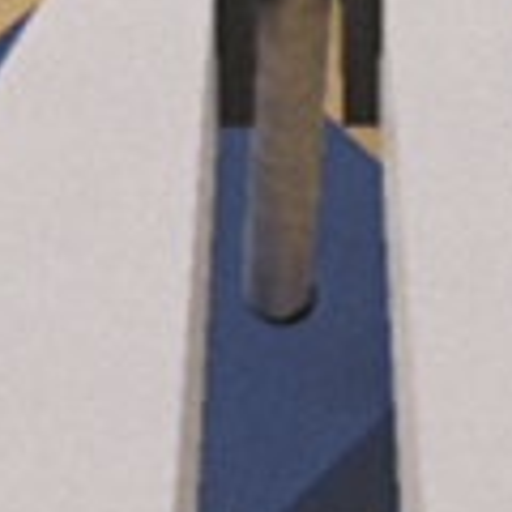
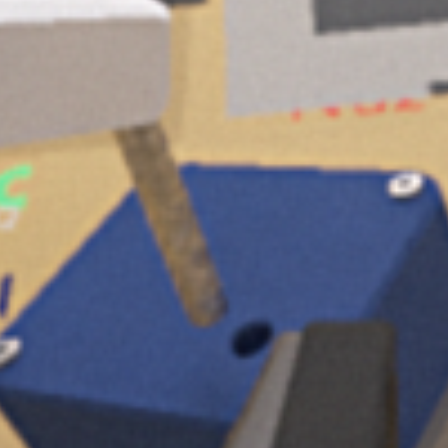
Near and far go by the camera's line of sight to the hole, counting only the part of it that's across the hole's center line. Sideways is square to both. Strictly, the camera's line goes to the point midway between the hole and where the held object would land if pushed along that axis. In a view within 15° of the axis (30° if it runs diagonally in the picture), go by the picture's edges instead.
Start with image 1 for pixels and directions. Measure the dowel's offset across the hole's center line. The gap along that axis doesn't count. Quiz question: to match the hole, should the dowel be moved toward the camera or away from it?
Away from it

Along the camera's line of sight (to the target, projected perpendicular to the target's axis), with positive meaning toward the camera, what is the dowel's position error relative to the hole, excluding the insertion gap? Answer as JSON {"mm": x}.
{"mm": 3}

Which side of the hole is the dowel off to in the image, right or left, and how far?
Left, 1 mm

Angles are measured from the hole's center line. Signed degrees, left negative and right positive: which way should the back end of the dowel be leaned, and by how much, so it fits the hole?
-2.5°

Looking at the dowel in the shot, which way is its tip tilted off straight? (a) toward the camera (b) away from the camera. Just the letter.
a

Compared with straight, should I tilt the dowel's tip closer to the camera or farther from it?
Farther from the camera.
